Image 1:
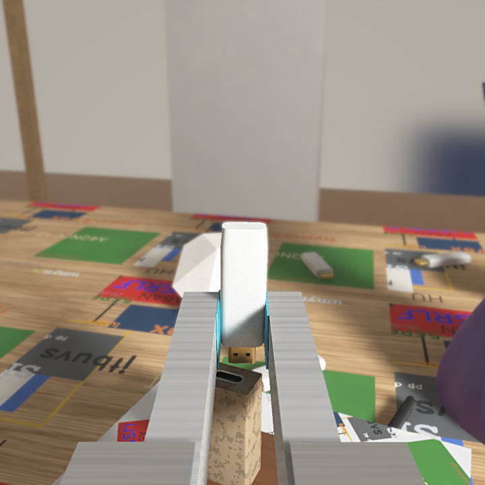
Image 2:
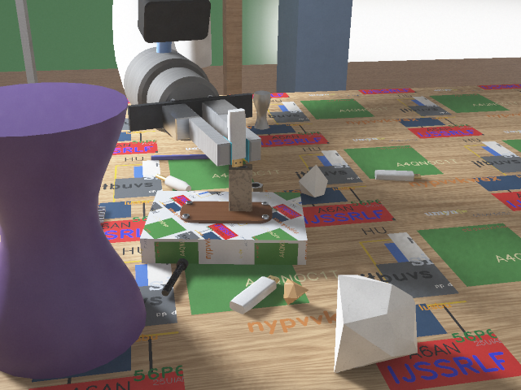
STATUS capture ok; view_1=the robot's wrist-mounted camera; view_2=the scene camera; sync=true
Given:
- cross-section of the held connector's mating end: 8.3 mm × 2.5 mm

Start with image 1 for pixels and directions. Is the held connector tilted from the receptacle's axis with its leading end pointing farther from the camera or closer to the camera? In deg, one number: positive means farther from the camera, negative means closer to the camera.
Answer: 1
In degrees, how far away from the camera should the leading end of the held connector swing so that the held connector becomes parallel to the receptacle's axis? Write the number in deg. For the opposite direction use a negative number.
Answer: -1
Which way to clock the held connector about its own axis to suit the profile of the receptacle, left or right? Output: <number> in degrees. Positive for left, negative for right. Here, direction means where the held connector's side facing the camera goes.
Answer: 24
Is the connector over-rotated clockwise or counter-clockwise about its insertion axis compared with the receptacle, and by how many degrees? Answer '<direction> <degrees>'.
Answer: counter-clockwise 24
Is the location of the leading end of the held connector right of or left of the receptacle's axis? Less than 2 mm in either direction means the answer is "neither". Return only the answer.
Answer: Right
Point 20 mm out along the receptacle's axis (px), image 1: (227, 315)
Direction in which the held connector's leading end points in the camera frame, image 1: [-0.02, 0.94, 0.35]
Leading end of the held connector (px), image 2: (237, 166)
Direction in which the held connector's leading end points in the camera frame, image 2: [0.00, 0.91, 0.41]
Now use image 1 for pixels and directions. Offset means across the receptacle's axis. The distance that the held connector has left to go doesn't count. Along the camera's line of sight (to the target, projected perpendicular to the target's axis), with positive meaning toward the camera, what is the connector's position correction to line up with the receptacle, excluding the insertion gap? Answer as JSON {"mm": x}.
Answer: {"mm": 4.0}
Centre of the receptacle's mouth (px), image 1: (227, 376)
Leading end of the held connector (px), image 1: (241, 361)
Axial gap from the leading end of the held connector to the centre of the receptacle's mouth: 2.5 mm
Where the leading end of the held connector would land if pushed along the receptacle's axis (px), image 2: (237, 169)
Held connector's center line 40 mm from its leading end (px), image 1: (244, 235)
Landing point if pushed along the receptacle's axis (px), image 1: (241, 369)
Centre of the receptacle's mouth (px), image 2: (240, 166)
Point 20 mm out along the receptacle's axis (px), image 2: (240, 141)
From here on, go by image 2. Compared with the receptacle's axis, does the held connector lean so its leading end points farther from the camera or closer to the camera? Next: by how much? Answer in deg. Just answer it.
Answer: Closer, 1°
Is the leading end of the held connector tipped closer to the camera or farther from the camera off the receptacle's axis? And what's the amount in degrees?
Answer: Closer, 1°
